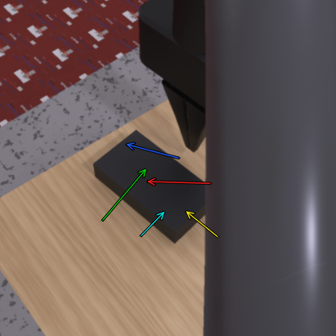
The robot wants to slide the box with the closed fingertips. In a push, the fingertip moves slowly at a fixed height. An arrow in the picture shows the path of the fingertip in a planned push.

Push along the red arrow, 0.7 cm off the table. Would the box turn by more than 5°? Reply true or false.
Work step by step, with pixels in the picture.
The push goes from (210, 183) to (148, 181).
In the picture, it goes mostly left.
The center of mass is at (154, 184).
The push's line passes through the center of mass.
Pushing left, through the center of mass, slides it with almost no turn.
Answer: false
